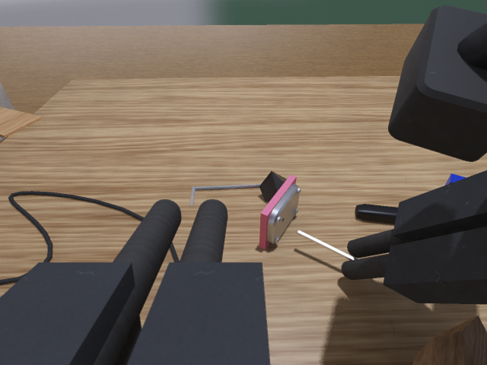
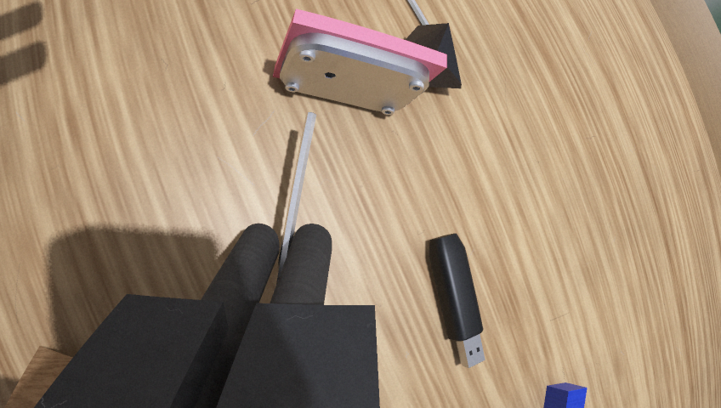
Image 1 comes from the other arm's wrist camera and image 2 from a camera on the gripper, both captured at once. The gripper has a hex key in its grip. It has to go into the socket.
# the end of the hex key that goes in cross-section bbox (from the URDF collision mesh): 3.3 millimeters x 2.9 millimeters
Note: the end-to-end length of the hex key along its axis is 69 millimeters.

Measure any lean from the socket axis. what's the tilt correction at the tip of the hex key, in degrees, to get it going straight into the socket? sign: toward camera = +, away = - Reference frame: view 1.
-1.7°
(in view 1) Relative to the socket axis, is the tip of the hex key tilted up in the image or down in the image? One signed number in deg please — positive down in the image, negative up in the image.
-4.1
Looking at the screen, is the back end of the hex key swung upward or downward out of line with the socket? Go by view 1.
downward
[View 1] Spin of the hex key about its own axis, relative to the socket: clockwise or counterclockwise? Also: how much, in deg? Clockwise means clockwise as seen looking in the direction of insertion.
Hard to tell from this view: somewhere between 1.0° counterclockwise and 37.0° counterclockwise. A closer look or another angle would help.
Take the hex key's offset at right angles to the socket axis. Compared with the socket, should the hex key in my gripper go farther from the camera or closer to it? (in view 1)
It should go farther from the camera.
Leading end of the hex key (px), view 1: (298, 231)
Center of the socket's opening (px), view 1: (283, 219)
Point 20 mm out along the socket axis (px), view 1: (308, 230)
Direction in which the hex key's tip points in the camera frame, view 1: [-0.84, -0.39, 0.37]
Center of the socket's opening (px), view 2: (329, 75)
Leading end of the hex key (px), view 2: (311, 113)
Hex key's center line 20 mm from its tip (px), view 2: (299, 175)
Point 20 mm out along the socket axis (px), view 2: (321, 132)
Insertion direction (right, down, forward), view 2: [0.10, -0.98, 0.19]
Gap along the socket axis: 1.4 cm
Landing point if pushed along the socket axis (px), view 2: (317, 75)
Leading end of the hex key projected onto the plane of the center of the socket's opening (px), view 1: (280, 224)
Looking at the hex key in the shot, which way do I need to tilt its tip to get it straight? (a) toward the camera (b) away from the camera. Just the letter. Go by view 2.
b
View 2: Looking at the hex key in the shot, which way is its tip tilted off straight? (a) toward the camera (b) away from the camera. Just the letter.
a
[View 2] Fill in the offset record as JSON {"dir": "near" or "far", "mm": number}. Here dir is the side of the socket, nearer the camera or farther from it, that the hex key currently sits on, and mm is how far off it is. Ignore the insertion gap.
{"dir": "far", "mm": 1}
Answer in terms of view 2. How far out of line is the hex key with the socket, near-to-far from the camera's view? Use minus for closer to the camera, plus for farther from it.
+1 mm
